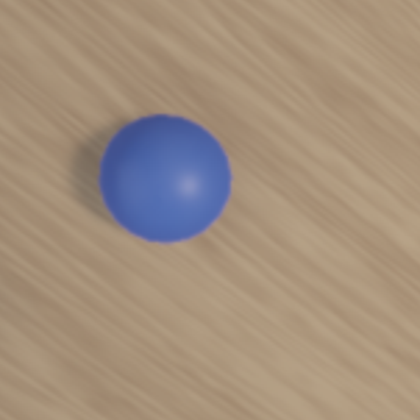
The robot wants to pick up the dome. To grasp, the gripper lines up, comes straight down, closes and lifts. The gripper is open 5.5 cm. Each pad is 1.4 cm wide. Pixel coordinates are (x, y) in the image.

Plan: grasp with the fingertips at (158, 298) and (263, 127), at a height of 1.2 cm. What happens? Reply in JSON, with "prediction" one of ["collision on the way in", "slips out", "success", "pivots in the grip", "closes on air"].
{"prediction": "slips out"}
